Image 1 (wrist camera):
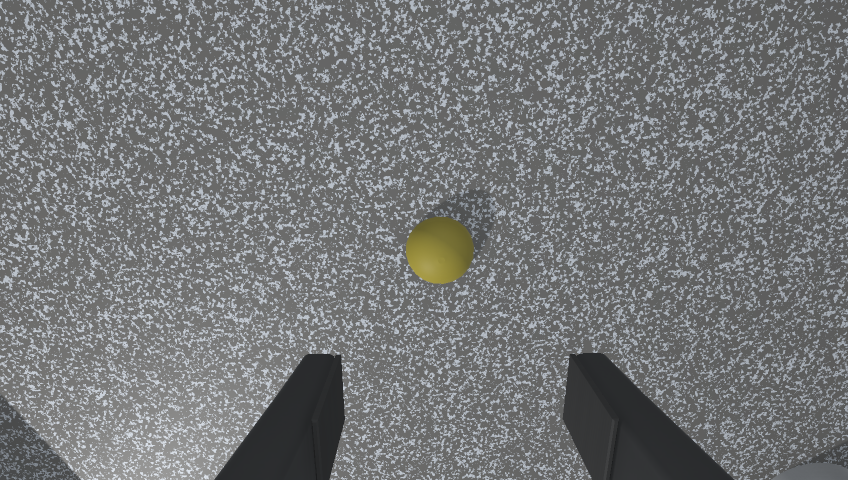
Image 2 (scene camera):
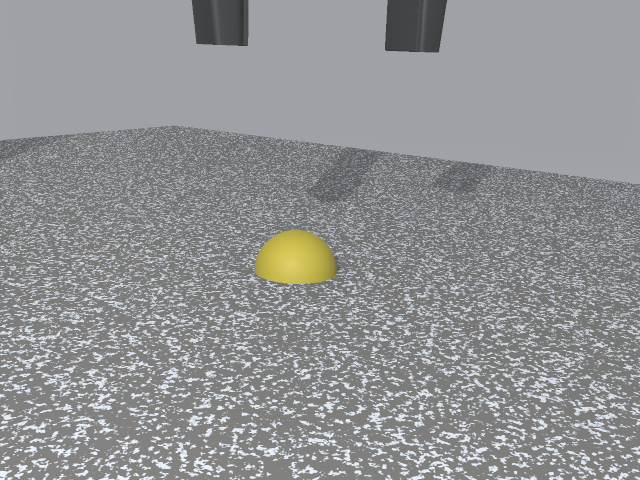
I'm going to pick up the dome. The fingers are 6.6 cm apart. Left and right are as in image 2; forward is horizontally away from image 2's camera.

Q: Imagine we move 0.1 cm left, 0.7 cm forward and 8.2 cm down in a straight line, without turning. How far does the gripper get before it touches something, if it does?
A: All the way
